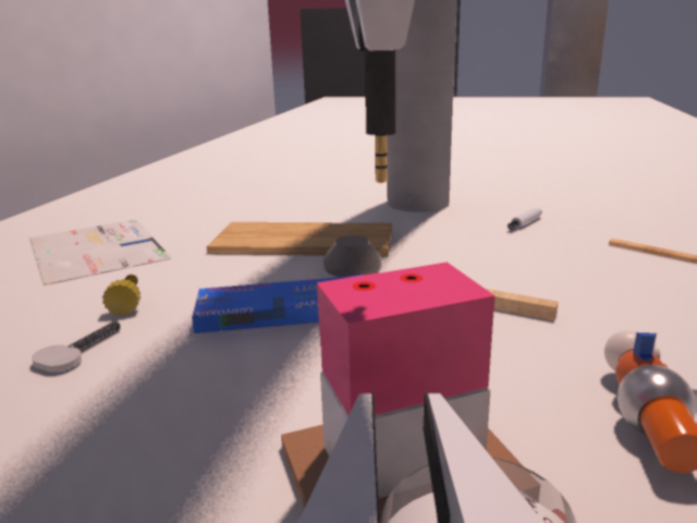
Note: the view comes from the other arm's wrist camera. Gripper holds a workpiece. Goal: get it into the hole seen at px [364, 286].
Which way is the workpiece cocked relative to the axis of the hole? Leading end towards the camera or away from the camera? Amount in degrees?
0°
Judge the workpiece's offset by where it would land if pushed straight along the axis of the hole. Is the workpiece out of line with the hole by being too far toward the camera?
Yes
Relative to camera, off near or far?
Near
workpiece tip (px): (381, 182)
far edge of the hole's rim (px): (364, 283)
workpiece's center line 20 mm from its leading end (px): (380, 111)
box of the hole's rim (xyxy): [358, 283, 370, 288]
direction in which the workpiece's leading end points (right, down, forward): [0.02, 0.93, 0.36]
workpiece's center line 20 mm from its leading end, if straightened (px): (380, 111)
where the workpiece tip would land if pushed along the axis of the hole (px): (381, 287)
